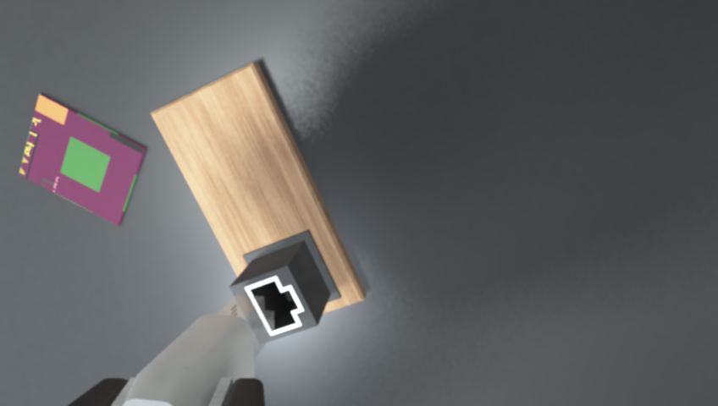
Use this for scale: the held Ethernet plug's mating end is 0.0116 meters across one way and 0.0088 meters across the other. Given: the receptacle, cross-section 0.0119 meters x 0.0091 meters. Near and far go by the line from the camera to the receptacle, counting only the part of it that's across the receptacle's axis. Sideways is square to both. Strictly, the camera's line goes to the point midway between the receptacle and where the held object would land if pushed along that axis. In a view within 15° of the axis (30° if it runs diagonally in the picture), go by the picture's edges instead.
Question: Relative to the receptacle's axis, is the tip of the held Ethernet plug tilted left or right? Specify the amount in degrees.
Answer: right, 3 deg
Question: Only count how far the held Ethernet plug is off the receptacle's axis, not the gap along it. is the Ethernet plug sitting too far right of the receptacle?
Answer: no
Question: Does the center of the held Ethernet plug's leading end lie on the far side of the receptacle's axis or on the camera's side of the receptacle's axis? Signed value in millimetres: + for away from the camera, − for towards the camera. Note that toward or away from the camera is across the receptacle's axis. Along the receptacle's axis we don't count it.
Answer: 3
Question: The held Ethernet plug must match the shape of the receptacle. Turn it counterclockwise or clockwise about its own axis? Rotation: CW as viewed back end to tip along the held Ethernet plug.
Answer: counterclockwise
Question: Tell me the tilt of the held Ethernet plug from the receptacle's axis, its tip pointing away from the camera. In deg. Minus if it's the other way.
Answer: 5
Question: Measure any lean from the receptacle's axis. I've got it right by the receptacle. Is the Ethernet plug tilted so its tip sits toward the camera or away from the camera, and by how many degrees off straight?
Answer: Tip away from the camera, 5°
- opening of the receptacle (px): (273, 306)
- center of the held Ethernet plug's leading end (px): (251, 319)
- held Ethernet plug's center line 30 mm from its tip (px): (190, 391)
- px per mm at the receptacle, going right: 4.2
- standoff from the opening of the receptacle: 4 mm
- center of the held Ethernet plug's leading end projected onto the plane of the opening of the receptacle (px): (257, 310)
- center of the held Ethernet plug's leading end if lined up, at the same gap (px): (268, 314)
